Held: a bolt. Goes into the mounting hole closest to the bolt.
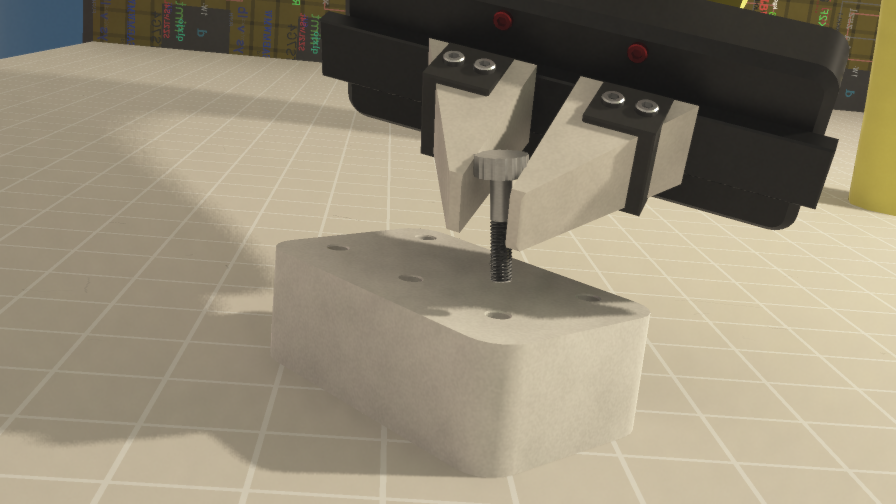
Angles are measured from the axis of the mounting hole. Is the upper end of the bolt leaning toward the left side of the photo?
Yes
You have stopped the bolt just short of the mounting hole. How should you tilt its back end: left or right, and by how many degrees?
Right, 6°
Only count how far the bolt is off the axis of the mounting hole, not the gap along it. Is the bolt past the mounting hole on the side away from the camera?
No
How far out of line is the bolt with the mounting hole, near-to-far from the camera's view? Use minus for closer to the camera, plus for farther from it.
-1.2 mm
